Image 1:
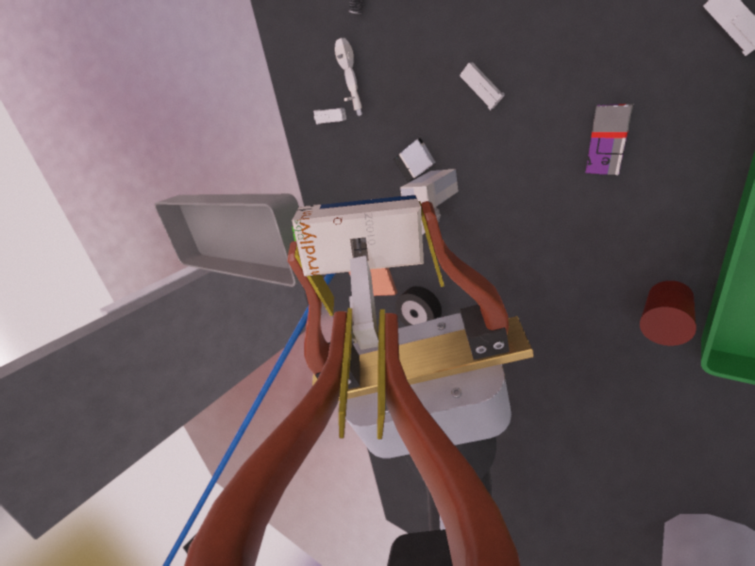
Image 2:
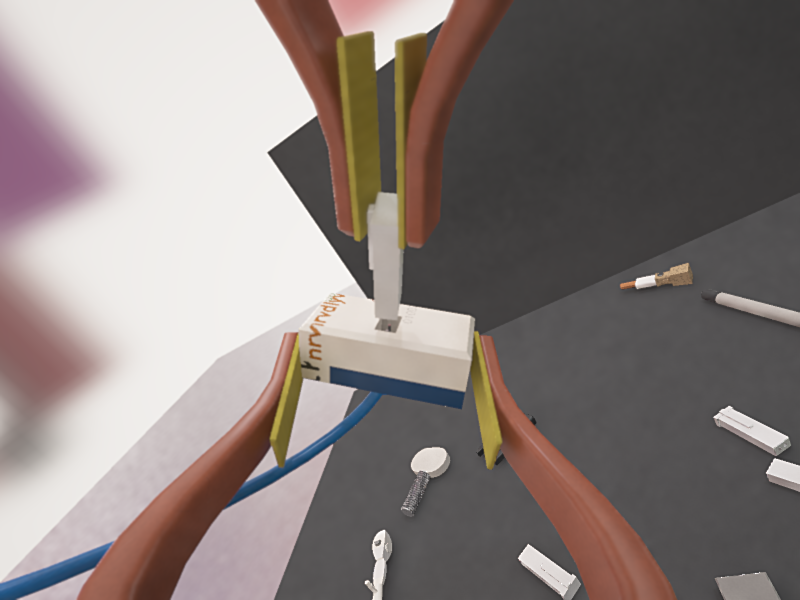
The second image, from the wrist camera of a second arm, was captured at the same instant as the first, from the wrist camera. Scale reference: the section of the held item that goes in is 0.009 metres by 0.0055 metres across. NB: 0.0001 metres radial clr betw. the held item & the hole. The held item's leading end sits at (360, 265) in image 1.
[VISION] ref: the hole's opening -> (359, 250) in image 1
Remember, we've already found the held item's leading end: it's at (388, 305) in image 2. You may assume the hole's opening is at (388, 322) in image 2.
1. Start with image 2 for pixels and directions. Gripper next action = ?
Swing the held item's rear end 2° right and 22° away from the camera, pivoting on its leading end. Roll it 6° clockwise, as seen from its rear end. Shift the held item 3 mm away from the camera. Then push it straight in.
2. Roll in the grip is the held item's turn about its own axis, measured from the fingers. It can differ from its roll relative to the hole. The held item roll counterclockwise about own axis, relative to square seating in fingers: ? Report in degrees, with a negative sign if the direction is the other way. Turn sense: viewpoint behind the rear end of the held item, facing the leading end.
14
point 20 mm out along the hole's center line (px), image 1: (358, 275)
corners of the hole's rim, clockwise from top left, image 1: (349, 238), (366, 237), (369, 260), (353, 262)
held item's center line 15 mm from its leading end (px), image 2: (388, 262)
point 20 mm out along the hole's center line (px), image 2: (394, 251)
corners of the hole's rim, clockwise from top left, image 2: (382, 313), (402, 316), (395, 333), (373, 329)
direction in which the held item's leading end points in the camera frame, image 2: [-0.04, 0.65, 0.76]
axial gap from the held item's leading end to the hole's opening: 7 mm
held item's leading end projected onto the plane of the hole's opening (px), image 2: (386, 328)
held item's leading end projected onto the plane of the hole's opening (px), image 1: (360, 257)
